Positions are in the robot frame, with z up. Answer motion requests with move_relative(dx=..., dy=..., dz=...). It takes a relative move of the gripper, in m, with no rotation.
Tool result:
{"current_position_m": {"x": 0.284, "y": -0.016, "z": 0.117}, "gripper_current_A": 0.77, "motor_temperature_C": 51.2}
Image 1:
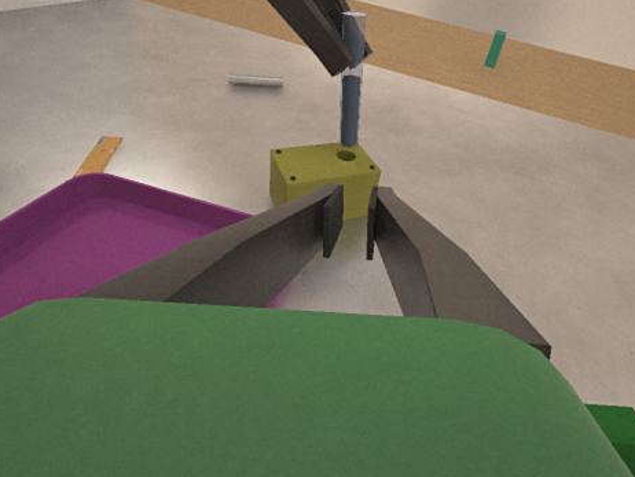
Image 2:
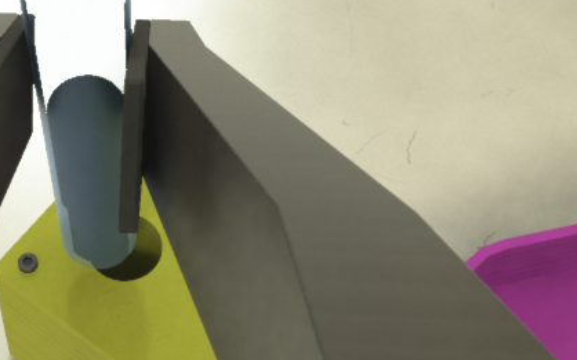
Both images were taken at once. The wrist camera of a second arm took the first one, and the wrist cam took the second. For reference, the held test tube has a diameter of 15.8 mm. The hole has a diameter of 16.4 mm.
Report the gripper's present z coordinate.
0.117

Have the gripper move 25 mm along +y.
move_relative(dx=0.000, dy=0.025, dz=0.000)
